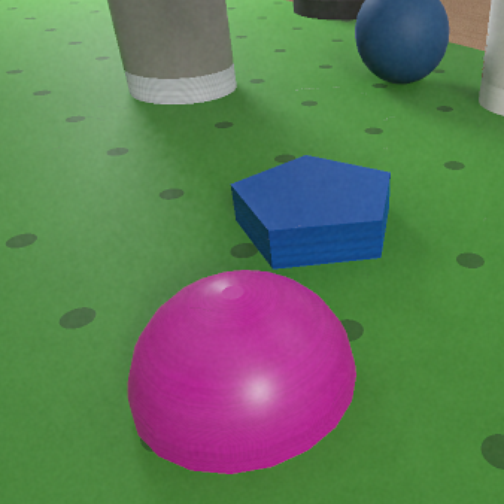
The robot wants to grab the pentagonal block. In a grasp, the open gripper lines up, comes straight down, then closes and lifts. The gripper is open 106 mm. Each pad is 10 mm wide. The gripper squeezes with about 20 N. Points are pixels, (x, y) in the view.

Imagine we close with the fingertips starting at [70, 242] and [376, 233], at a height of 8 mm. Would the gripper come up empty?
Yes.
